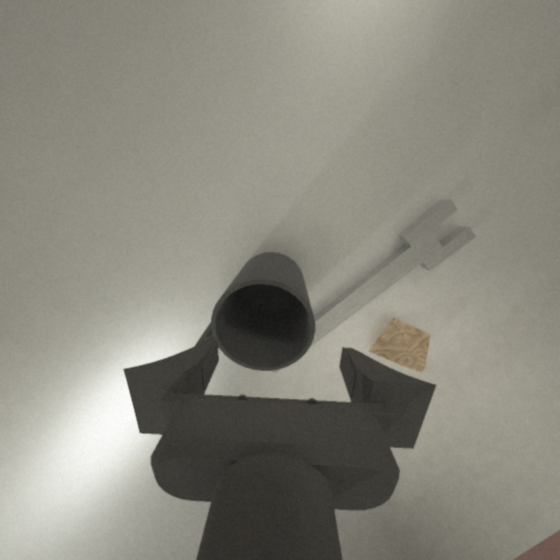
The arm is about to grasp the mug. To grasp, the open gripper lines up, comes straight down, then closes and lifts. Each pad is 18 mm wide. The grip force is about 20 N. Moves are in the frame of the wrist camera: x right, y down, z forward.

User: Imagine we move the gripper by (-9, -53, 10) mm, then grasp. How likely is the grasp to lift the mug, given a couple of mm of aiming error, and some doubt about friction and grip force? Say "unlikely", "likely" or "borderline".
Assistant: borderline
